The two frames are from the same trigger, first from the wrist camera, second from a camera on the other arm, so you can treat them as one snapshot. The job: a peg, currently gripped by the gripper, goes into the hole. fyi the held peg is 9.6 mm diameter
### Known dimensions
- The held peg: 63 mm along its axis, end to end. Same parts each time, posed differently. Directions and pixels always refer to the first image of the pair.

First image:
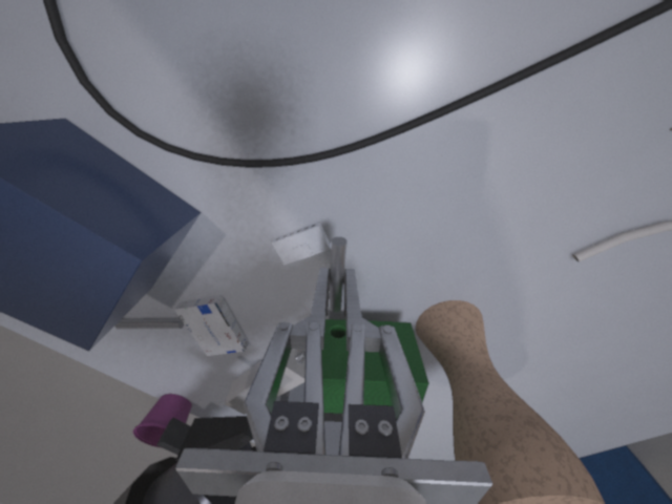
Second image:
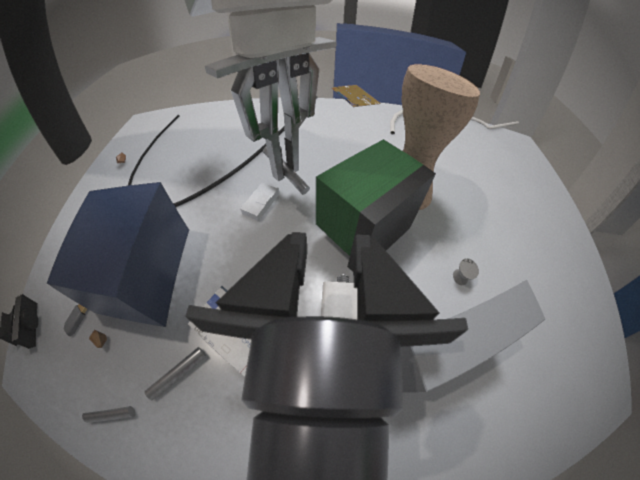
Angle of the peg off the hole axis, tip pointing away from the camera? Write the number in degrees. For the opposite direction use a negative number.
9

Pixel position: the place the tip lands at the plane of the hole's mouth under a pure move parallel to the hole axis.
(334, 331)

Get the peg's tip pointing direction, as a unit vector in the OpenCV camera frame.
[-0.03, 0.76, 0.65]

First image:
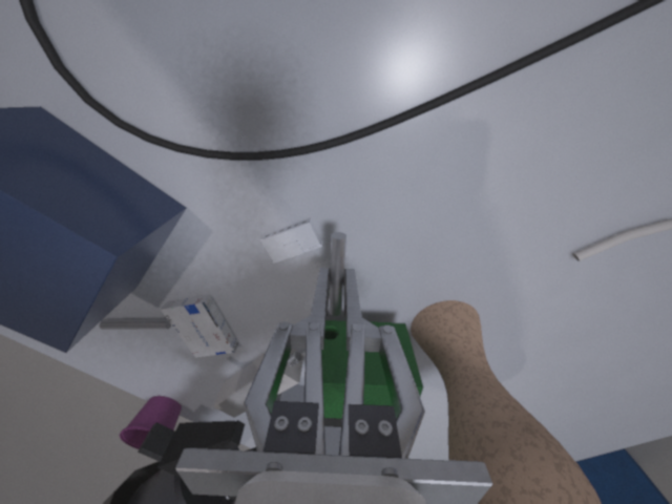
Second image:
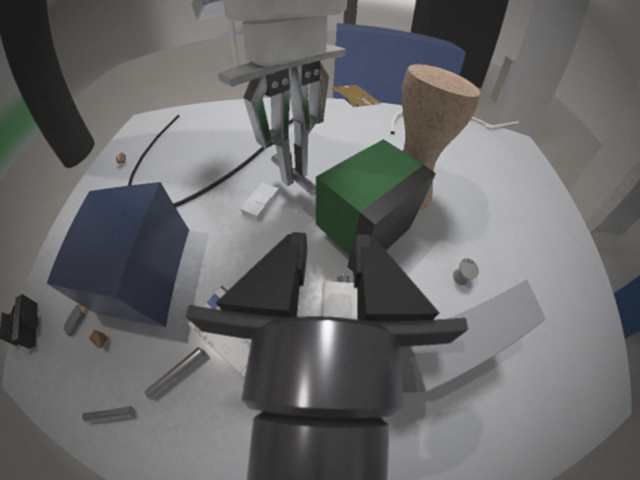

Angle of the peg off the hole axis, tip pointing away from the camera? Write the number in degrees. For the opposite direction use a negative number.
0

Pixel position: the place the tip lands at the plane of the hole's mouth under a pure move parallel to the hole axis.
(334, 331)

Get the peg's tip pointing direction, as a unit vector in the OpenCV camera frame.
[-0.03, 0.86, 0.52]
